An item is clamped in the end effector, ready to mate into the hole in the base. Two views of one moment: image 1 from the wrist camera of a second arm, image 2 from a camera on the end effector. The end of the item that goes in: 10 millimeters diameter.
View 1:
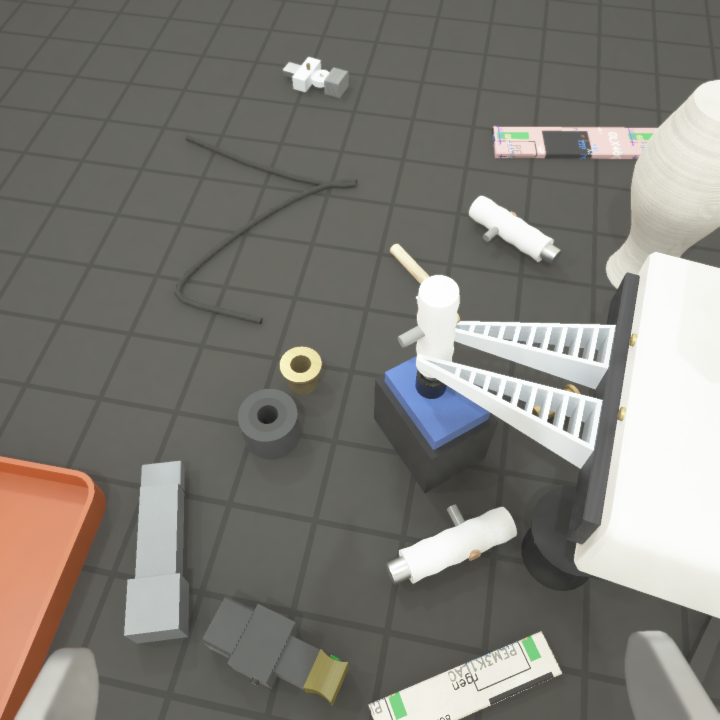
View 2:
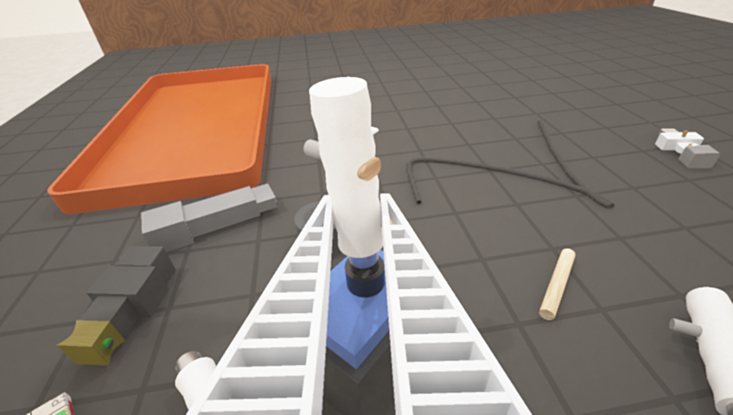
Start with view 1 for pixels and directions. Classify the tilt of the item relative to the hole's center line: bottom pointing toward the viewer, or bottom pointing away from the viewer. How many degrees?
3° away

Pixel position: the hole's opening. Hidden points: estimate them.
(432, 375)

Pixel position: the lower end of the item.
(433, 370)

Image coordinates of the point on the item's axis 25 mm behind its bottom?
(435, 340)

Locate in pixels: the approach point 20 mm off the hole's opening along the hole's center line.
(436, 350)

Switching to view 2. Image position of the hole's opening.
(364, 265)

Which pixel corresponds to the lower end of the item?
(363, 258)

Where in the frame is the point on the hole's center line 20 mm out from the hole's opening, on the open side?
(361, 221)

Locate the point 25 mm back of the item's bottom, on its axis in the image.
(354, 198)

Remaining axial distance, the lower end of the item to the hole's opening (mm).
3.6 mm

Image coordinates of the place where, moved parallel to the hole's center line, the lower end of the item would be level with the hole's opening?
(364, 265)

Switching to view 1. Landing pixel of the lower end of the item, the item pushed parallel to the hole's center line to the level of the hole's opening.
(432, 375)
